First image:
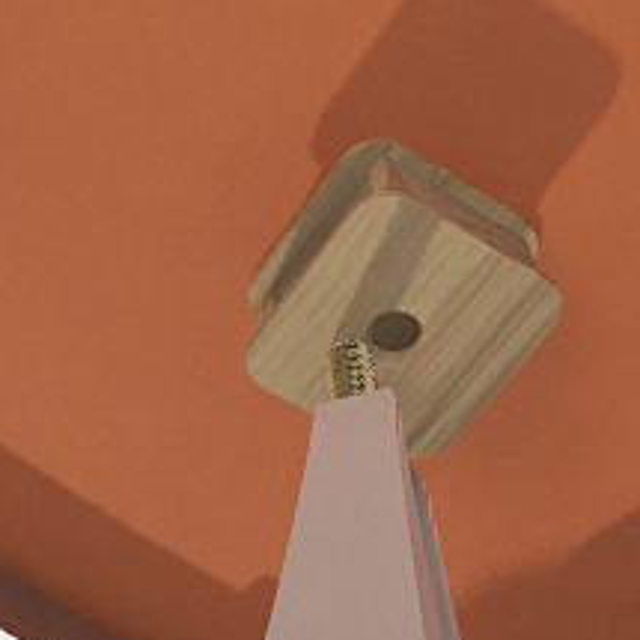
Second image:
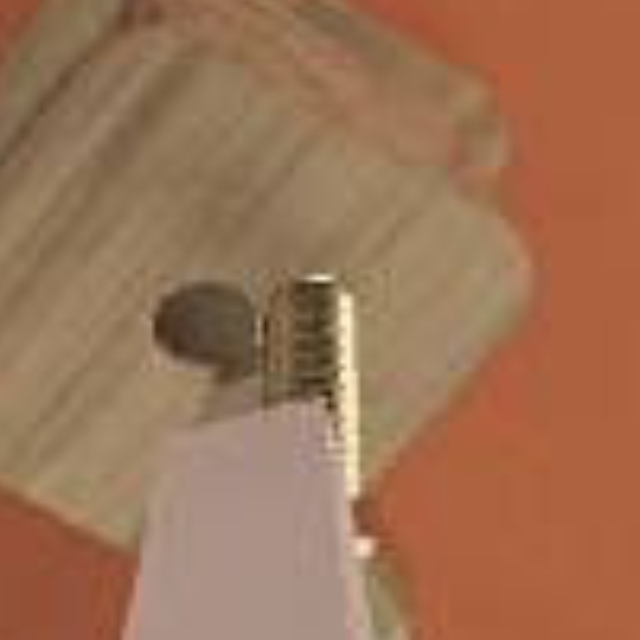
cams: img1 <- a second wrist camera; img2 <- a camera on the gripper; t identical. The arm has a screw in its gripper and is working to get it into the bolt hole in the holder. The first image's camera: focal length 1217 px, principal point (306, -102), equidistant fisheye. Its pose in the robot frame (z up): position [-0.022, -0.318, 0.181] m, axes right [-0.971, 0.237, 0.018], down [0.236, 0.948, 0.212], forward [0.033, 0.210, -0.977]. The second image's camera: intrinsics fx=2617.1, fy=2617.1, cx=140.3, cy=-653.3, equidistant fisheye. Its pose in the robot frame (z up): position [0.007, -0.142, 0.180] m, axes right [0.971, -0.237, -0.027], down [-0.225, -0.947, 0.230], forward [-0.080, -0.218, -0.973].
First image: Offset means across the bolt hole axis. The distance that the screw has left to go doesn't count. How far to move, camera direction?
1.7 mm toward the camera.
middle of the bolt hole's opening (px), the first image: (396, 336)
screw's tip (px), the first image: (349, 358)
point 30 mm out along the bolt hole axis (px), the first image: (419, 483)
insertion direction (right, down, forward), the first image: [-0.02, -0.21, 0.98]
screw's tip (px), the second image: (310, 311)
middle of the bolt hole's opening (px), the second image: (207, 334)
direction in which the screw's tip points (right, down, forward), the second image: [0.06, -0.24, 0.97]
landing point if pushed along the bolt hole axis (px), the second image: (310, 301)
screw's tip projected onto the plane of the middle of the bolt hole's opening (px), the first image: (348, 353)

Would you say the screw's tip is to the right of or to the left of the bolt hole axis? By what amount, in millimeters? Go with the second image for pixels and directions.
right, 6.2 mm
